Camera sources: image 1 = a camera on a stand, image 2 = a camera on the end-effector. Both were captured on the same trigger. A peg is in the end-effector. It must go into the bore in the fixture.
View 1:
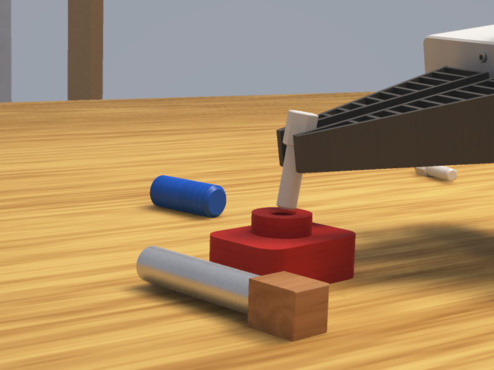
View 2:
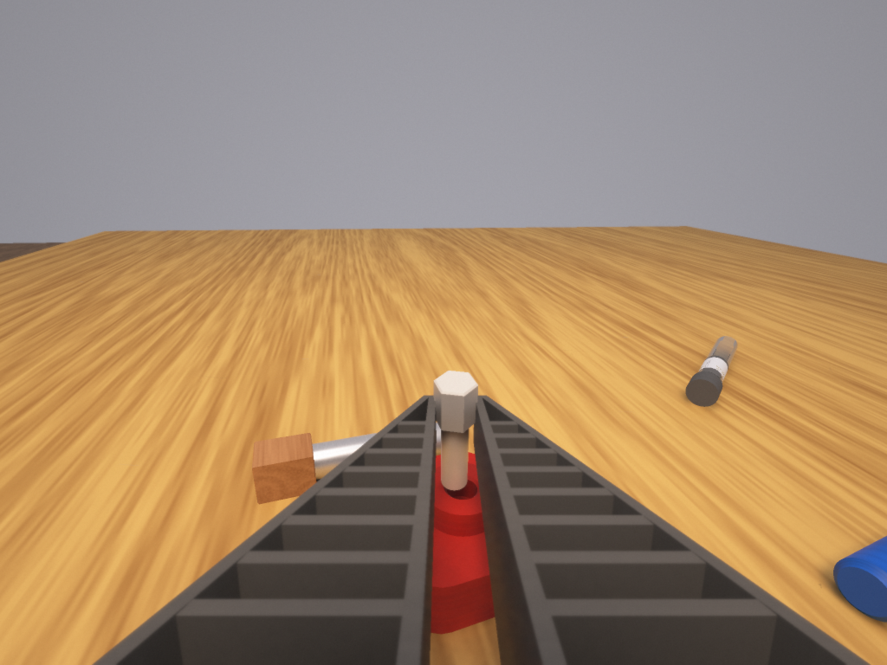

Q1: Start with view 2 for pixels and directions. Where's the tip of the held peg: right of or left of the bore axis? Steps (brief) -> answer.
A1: Tip at (454, 481), bore at (461, 486)
Gap along the axis ≈ 2.2 mm
Pushed straight in, it lands at (453, 487)
Its miss has a component of 7.9 px left
Scale that way ≈ 3.09 px/mm
Offset = 7.9 / 3.09 = 2.6 mm
Final answer: left
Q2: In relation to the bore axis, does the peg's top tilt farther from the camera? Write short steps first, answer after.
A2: Tip at (454, 481)
30 mm back along its center line: (455, 408)
If it were straight, that would be at (457, 400)
The difference has a component of 7.7 px closer to the camera
At about 1.73 px/mm, that's 7.7 / 1.73 = 4.5 mm
Its top leans asin(4.5 / 30) = 9° that way, so its tip points farther from the camera
Final answer: no
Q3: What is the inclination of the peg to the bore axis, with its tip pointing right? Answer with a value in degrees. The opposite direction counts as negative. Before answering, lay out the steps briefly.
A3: Tip at (454, 481)
30 mm back along its center line: (455, 408)
If it were straight, that would be at (457, 400)
The difference has a component of 1.3 px left
At about 3.41 px/mm, that's 1.3 / 3.41 = 0.4 mm
Its top leans asin(0.4 / 30) = 1° that way, so its tip points right
Final answer: +1
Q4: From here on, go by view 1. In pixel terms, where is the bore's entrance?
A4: (282, 212)
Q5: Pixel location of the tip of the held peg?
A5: (286, 208)
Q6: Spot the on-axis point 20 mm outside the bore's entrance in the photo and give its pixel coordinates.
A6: (283, 164)
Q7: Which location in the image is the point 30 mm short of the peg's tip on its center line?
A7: (299, 135)
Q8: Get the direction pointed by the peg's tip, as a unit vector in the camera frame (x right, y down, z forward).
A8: [-0.17, 0.98, 0.12]
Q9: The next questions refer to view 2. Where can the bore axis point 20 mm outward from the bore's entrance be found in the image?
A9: (464, 434)
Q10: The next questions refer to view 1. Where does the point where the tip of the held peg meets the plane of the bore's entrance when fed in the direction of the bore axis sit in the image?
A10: (285, 213)
